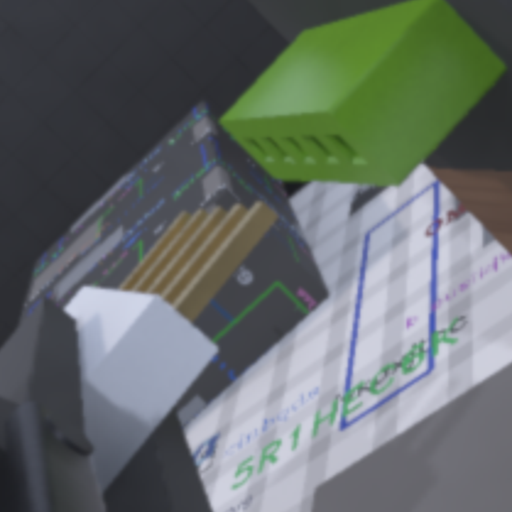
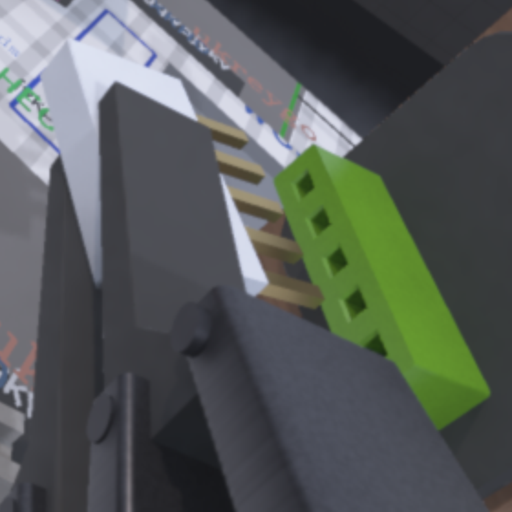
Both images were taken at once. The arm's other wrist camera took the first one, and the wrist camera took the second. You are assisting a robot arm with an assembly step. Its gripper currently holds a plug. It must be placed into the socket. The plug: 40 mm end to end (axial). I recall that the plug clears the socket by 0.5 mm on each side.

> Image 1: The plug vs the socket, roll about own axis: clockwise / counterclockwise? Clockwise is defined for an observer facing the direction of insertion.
Counterclockwise
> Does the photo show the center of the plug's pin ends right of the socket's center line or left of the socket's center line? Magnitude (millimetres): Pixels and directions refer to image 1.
1.1 mm left
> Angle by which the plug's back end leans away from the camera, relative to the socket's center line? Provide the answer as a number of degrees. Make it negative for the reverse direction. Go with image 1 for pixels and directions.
-4
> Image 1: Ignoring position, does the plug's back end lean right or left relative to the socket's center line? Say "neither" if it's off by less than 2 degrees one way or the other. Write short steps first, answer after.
Leading end at (225, 213)
20 mm back along its center line: (122, 338)
If it were straight, that would be at (114, 332)
The difference has a component of 10.0 px right
At about 8.24 px/mm, that's 10.0 / 8.24 = 1.2 mm
Its back end leans asin(1.2 / 20) = 3° that way, so its leading end points left
=> Right
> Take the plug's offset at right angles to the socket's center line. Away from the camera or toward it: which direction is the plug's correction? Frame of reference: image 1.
Toward the camera.
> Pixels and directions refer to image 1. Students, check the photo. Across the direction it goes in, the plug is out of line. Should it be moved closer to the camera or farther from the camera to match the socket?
Closer
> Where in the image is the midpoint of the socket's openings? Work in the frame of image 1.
(297, 149)
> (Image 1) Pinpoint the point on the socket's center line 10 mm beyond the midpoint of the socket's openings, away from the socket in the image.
(241, 210)
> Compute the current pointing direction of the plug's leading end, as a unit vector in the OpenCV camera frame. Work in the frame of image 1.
[0.64, -0.76, 0.14]
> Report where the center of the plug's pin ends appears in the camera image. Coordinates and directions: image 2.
(276, 212)
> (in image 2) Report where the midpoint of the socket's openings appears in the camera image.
(334, 260)
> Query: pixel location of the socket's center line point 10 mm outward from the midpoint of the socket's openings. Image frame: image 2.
(291, 241)
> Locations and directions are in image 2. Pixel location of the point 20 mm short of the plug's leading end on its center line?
(183, 182)
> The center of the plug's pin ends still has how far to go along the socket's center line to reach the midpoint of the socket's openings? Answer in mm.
10.8 mm
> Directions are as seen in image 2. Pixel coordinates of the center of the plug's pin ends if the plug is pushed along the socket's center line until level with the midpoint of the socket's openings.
(322, 233)
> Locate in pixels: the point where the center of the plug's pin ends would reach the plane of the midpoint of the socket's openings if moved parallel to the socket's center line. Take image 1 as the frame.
(284, 150)
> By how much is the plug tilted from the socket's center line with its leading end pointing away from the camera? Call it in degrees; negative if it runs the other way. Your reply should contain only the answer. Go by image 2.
2
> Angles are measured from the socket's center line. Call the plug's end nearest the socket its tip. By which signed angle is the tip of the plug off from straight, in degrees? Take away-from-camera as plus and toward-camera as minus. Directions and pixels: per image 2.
+2°
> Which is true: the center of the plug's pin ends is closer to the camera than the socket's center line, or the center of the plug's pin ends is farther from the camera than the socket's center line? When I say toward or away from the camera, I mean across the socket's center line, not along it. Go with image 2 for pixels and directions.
Farther
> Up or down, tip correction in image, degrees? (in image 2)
Down 5°
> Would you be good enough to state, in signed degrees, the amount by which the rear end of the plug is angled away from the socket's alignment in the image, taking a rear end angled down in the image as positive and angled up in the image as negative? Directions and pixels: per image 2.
+5°
